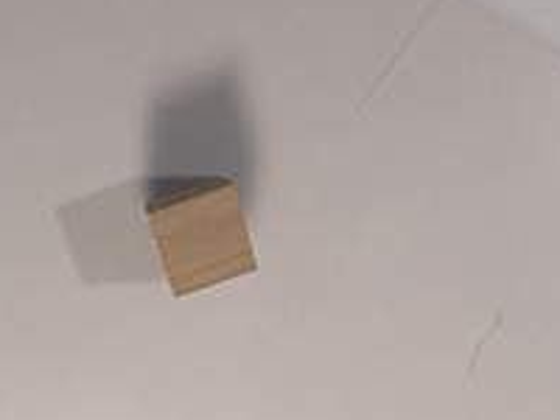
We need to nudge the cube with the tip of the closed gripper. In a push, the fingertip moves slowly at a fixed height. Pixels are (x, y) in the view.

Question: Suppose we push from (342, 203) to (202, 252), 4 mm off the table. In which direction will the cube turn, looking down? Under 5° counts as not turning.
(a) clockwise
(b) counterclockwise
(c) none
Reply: a

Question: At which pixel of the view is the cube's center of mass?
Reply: (198, 235)

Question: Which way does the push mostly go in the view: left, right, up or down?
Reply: left
